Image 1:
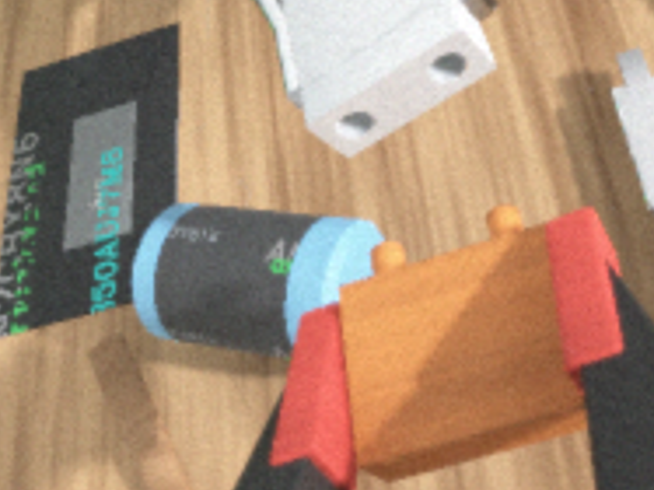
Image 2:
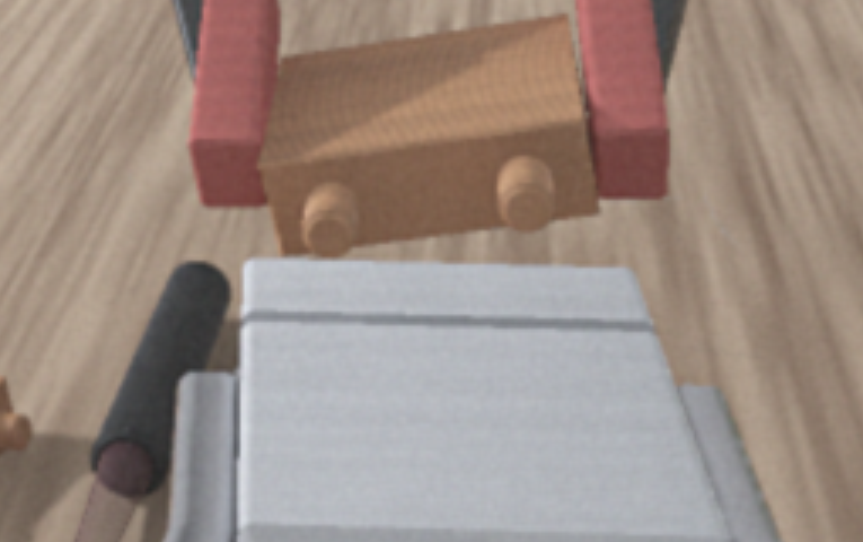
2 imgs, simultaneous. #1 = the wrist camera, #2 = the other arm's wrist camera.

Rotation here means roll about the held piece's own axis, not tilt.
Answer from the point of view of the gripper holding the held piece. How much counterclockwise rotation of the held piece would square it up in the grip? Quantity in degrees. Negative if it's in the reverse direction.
7
